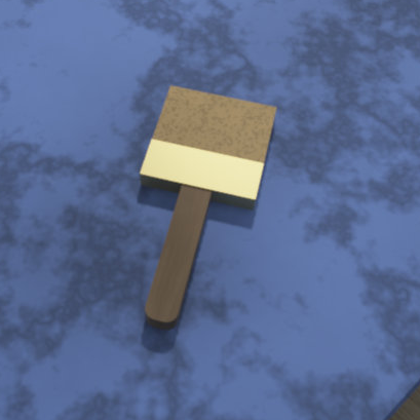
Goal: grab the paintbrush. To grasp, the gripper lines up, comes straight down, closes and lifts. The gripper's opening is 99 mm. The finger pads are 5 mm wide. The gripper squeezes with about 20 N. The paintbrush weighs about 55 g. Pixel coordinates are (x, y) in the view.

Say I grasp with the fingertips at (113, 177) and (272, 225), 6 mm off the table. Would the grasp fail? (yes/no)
no
